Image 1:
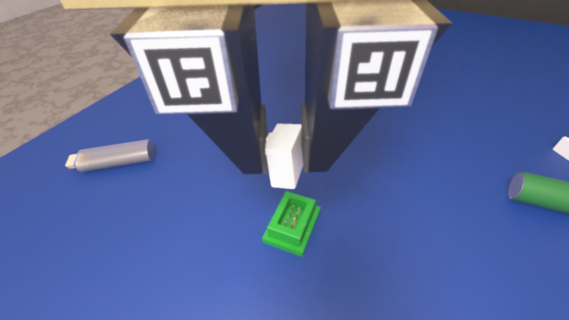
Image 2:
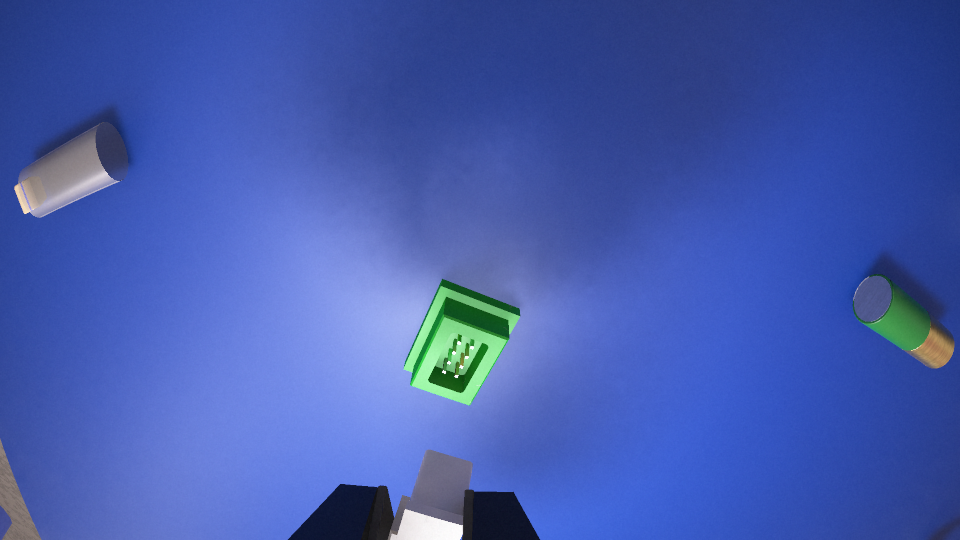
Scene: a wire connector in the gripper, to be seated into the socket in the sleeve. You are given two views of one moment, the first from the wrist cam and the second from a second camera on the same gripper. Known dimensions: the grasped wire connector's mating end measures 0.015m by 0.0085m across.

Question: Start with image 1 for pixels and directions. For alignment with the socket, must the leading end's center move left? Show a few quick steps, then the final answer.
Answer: Leading end at [288, 174], socket at [292, 212]
Gap along the axis ≈ 29.8 mm
Pushed straight in, it lands at [289, 220]
Its miss has a component of 3.4 px left
Scale that way ≈ 2.29 px/mm
Offset = 3.4 / 2.29 = 1.5 mm
Answer: No
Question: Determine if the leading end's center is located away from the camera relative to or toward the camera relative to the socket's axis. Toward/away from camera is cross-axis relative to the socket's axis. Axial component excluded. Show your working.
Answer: Image 1: leading end at [288, 174], socket at [292, 212]
Image 2: leading end at [440, 484], socket at [457, 364]
Let g be the gap along the axis, d the offset away from image 1's camera, and s the offset to the right in image 1
s ≈ -1.5 mm
In image 1 it looks 13.4 mm out along the axis: 0.57 g + 0.82 d + 0.01 s = 13.4
In image 2 it looks 22.0 mm out along the axis: 0.63 g - 0.78 d - 0.06 s = 22.0
Solving: g = 29.6 mm, d = -4.2 mm
Answer: Toward
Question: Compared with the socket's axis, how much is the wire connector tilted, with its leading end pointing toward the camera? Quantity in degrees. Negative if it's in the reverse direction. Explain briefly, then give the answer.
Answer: Leading end at [288, 174]
10 mm back along its center line: [285, 151]
If it were straight, that would be at [287, 154]
The difference has a component of 3.7 px away from the camera
At about 2.06 px/mm, that's 3.7 / 2.06 = 1.8 mm
Its back end leans asin(1.8 / 10) = 10° that way, so its leading end points toward the camera
Answer: 10
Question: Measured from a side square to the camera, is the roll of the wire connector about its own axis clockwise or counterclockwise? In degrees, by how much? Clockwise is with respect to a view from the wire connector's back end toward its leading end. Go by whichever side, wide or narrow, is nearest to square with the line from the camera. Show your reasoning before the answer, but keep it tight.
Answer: Across its leading end, its midline runs from [276, 173] to [299, 175]
Square to the camera, that would run from [276, 176] to [300, 173]
So it's rolled about 19° clockwise
Answer: Clockwise, 19°
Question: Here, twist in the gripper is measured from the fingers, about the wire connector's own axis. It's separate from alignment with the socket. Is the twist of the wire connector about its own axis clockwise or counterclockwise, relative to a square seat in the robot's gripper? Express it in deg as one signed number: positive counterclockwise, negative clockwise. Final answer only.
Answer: -16
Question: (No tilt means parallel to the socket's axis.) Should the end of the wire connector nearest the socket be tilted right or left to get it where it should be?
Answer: left
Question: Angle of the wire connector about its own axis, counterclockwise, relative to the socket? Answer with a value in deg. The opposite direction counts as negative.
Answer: 8
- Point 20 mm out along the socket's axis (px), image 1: [292, 183]
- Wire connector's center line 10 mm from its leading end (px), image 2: [430, 523]
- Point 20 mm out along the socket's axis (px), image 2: [451, 430]
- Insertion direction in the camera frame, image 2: [0.02, -0.47, 0.88]
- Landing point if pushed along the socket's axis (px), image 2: [450, 378]
